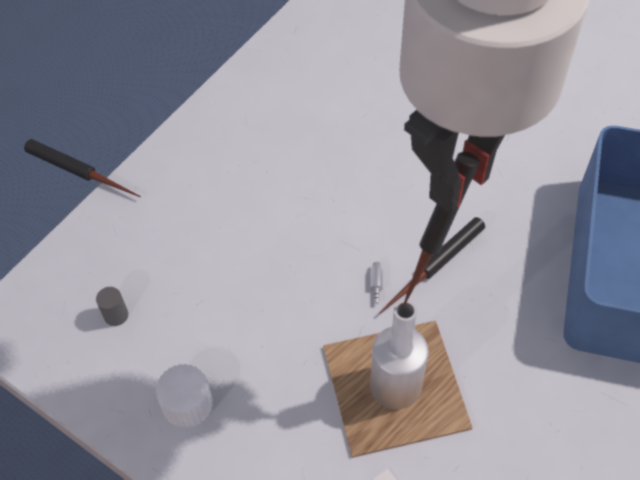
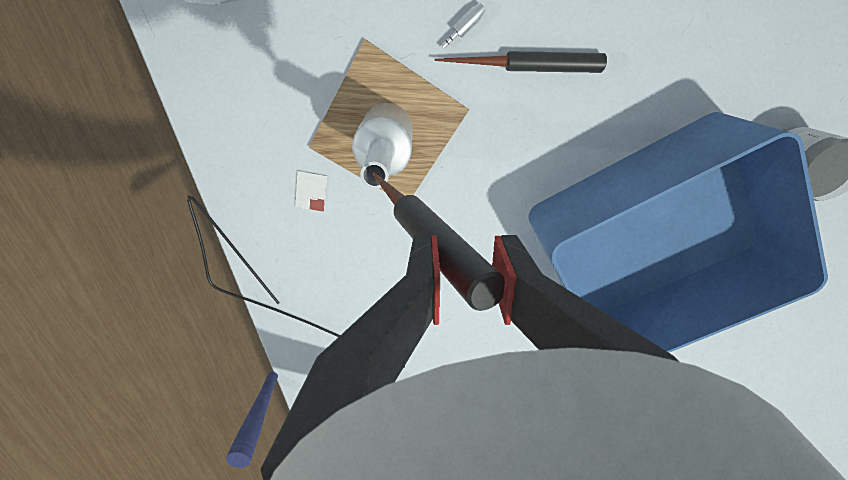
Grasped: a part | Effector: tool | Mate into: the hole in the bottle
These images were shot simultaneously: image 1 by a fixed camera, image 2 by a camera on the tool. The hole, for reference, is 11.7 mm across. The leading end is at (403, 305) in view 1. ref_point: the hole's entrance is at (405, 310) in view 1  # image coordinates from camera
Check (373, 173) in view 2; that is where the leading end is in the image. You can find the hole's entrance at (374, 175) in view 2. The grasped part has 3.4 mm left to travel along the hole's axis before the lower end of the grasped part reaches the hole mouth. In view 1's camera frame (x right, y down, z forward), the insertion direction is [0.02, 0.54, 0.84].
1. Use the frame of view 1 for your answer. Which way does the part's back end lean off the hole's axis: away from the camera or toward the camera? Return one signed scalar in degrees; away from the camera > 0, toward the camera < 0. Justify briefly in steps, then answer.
If it were straight, the part would be seen about 29° from end-on
It's seen about 47° from end-on
Its back end leans 47 - 29 = 18° away from the camera, so its leading end points toward the camera
Final answer: +18

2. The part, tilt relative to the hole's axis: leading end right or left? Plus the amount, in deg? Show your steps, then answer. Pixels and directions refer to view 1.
Leading end at (403, 305)
50 mm back along its center line: (427, 250)
If it were straight, that would be at (408, 265)
The difference has a component of 17.6 px right
At about 1.67 px/mm, that's 17.6 / 1.67 = 10.5 mm
Its back end leans asin(10.5 / 50) = 12° that way, so its leading end points left
Final answer: 12° left

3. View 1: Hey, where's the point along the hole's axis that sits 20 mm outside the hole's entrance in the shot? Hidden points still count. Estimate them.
(407, 295)

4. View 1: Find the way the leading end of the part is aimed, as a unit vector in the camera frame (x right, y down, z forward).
[-0.23, 0.72, 0.65]

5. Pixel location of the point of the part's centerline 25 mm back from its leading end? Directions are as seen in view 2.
(388, 188)

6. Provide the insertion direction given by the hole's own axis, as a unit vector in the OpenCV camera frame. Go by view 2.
[0.00, -0.46, 0.89]

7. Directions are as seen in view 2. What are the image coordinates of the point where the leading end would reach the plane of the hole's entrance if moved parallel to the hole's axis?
(374, 171)

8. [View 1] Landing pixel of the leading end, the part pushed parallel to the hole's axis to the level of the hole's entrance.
(403, 308)
